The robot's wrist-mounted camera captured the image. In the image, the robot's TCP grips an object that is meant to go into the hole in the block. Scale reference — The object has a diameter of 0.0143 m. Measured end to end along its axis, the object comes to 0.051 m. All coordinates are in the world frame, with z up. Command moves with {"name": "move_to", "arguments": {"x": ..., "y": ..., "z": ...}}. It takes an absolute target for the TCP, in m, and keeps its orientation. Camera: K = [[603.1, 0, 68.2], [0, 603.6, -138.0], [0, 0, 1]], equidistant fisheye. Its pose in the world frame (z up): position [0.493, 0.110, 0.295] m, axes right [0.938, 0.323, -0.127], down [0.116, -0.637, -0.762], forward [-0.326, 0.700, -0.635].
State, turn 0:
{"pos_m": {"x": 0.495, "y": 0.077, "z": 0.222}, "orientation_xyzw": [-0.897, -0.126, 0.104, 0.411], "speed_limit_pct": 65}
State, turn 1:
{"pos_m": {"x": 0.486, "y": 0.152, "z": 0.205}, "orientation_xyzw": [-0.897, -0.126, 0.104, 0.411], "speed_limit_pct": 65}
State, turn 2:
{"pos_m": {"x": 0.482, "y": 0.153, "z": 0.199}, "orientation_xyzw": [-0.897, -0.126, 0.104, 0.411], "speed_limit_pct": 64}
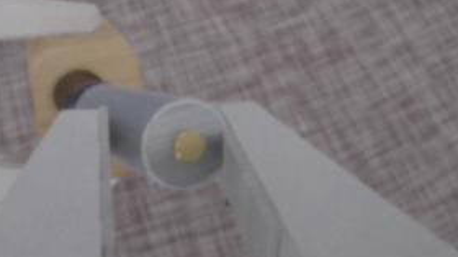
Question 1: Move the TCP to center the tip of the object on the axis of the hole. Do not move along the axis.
{"name": "move_to", "arguments": {"x": 0.483, "y": 0.149, "z": 0.194}}
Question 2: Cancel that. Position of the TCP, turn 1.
{"x": 0.486, "y": 0.152, "z": 0.205}
